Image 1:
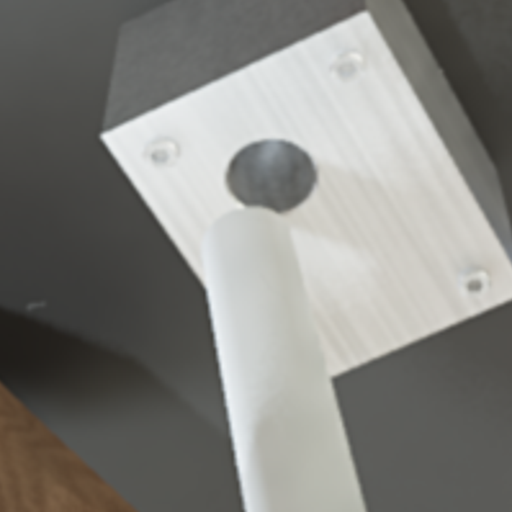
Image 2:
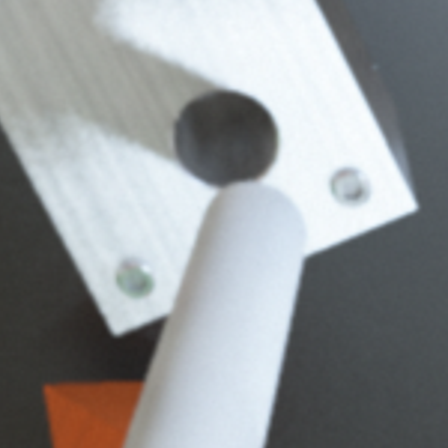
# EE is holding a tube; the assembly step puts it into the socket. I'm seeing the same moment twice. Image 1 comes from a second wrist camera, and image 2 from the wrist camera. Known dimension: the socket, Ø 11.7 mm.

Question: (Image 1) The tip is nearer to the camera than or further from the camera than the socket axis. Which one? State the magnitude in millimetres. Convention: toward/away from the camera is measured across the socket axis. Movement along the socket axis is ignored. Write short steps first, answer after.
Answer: Image 1: tip at (246, 244), socket at (271, 178)
Image 2: tip at (254, 230), socket at (225, 141)
Let g be the gap along the axis, d the offset away from image 1's camera, and s the offset to the right in image 1
s ≈ -3.1 mm
In image 1 it looks 7.7 mm out along the axis: 0.57 g + 0.82 d + 0.01 s = 7.7
In image 2 it looks 8.9 mm out along the axis: 0.41 g - 0.91 d - 0.03 s = 8.9
Solving: g = 16.7 mm, d = -2.2 mm
So: nearer, 2.2 mm
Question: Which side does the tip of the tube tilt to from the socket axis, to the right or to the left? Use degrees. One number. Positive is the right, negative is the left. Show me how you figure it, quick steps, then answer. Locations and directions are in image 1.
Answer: Tip at (246, 244)
30 mm back along its center line: (286, 423)
If it were straight, that would be at (244, 427)
The difference has a component of 41.8 px to the right
At about 9.95 px/mm, that's 41.8 / 9.95 = 4.2 mm
Its tail end leans asin(4.2 / 30) = 8° that way, so its tip points to the left
So: -8
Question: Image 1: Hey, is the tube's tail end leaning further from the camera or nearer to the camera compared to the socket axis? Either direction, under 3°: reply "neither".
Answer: neither
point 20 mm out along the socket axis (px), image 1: (272, 276)
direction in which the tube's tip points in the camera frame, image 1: [-0.20, -0.41, 0.89]
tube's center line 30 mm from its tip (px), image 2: (209, 392)
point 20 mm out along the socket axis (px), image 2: (225, 225)
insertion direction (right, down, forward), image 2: [0.06, -0.21, 0.98]
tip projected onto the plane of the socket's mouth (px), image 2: (252, 160)
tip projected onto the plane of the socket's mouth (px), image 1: (248, 165)
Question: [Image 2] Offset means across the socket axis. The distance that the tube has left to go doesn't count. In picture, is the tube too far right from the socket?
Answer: Yes
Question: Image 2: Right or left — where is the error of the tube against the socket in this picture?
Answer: Right
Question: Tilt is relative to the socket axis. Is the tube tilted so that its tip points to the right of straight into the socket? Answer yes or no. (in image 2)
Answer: yes
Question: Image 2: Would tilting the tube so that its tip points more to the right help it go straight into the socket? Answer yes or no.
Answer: no
